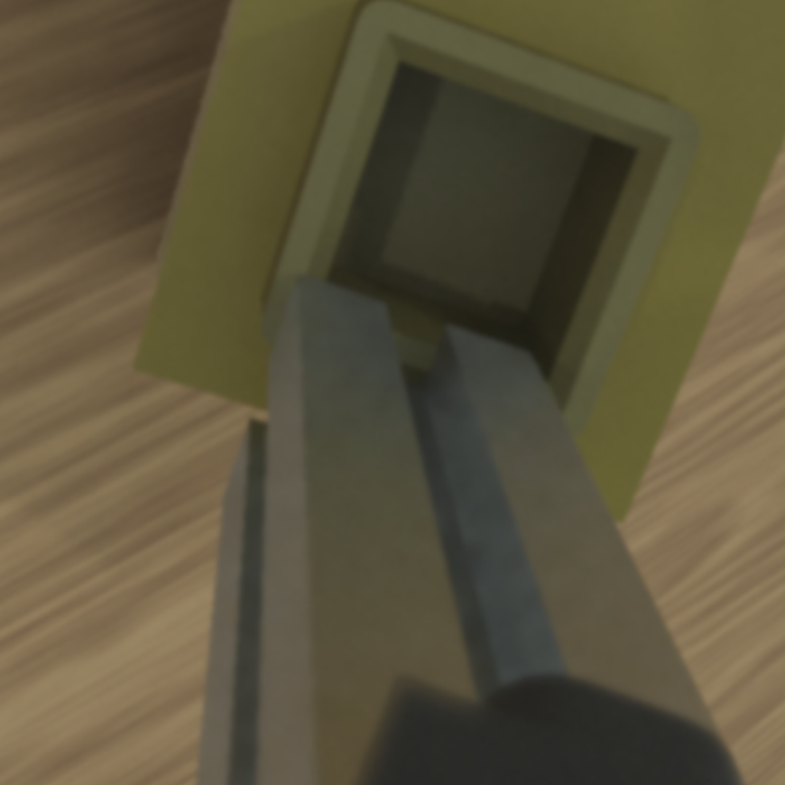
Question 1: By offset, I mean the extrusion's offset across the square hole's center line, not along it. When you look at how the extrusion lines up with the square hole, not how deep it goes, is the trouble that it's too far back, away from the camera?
Yes
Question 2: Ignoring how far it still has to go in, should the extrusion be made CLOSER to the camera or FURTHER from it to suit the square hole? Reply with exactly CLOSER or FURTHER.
CLOSER
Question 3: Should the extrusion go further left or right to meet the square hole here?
right
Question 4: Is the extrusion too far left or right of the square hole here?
left
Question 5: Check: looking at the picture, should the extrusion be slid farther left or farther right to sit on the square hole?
Farther right
